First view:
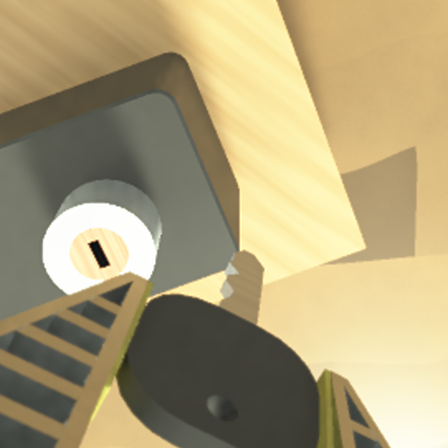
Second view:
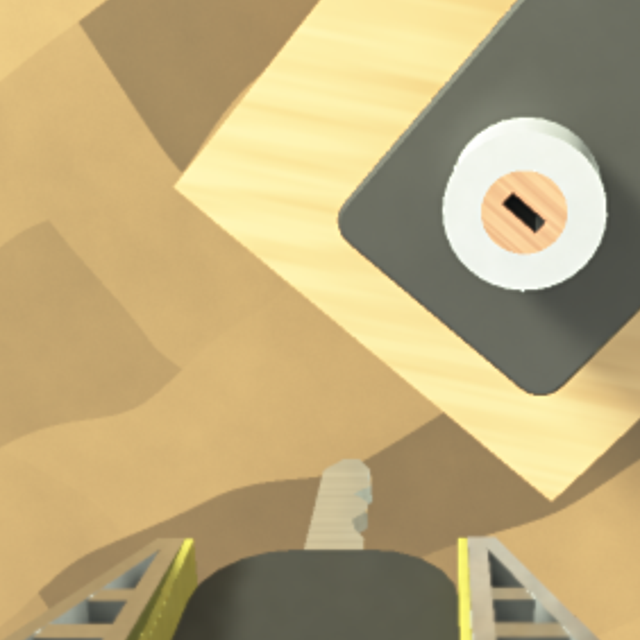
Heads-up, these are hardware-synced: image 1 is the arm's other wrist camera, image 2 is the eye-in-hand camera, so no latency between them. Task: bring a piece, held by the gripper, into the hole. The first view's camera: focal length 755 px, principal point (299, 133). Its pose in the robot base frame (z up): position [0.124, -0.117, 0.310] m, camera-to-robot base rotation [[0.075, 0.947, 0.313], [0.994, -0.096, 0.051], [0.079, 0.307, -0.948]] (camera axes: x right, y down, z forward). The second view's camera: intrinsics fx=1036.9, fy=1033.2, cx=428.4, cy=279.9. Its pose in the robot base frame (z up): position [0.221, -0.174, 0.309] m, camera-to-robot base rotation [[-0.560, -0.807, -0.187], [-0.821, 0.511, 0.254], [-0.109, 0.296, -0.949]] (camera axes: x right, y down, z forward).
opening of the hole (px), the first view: (99, 254)
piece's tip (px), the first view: (246, 257)
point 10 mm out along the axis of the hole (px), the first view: (90, 277)
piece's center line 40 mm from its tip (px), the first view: (219, 403)
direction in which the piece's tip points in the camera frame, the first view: [0.01, -0.28, 0.96]
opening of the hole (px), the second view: (524, 212)
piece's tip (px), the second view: (351, 467)
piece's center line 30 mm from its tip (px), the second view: (325, 606)
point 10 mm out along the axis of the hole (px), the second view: (522, 230)
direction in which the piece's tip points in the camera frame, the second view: [0.01, -0.28, 0.96]
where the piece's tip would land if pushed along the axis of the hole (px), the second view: (385, 378)
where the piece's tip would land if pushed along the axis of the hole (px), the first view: (244, 192)

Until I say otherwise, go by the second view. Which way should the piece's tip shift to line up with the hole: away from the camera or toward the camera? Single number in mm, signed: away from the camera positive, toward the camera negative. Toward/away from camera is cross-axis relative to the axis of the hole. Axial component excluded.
-30.5

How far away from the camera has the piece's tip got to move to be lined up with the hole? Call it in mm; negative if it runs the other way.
-30.5

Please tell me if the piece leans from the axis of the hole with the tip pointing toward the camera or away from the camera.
away

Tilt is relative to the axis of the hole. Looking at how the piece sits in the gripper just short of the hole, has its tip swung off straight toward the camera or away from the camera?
Its tip has swung 2° away from the camera.

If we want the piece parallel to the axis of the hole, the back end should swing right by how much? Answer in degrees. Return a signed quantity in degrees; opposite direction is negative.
-5

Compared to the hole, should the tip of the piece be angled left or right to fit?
Right.

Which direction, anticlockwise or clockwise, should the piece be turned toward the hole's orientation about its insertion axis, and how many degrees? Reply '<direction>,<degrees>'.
clockwise,41

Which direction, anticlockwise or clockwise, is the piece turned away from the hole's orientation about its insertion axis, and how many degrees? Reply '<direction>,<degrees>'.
anticlockwise,41
